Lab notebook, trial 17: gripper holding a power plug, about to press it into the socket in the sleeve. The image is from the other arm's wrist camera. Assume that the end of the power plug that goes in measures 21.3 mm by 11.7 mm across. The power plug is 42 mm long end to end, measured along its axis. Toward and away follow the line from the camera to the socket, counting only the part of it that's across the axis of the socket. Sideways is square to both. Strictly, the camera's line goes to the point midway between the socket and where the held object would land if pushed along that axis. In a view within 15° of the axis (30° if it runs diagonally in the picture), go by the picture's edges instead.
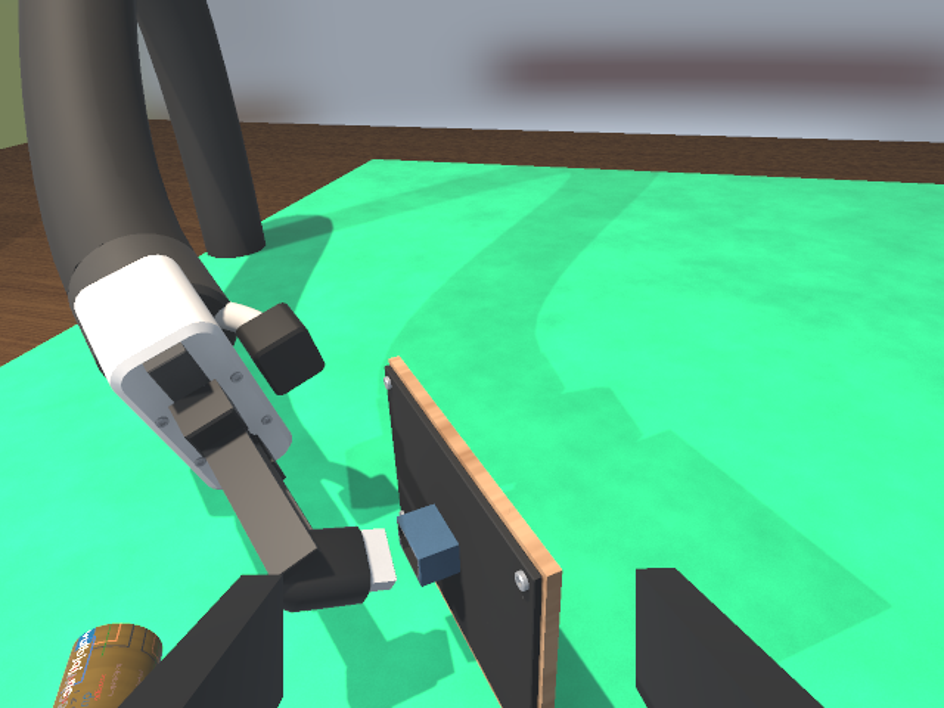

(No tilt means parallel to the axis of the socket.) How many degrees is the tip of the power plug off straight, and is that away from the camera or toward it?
14°, away from the camera
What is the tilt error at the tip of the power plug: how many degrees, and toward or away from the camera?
14° away from the camera
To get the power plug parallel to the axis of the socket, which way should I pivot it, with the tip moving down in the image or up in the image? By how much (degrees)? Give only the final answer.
13° up
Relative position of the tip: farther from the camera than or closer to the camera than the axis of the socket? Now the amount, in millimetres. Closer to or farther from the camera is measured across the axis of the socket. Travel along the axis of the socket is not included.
Hard to tell from this view: somewhere between 3.0 mm closer and 11.0 mm farther. A closer look or another angle would help.
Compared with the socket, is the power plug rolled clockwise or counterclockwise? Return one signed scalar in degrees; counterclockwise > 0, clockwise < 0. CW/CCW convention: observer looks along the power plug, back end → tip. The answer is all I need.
-20
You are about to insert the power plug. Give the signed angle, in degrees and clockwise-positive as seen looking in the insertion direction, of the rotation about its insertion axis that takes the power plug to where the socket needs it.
-20°
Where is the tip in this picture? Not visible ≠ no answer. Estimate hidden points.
(386, 561)
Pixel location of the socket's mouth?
(408, 551)
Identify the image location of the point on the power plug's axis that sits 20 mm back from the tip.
(334, 566)
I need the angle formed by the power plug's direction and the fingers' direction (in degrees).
73
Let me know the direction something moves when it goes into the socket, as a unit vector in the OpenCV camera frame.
[0.90, -0.24, 0.36]
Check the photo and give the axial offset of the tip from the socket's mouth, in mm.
9.3
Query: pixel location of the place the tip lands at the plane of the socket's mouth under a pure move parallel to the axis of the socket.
(409, 552)
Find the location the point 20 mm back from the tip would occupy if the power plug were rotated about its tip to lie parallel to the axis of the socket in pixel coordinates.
(334, 580)
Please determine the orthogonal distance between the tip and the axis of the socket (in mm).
1.0
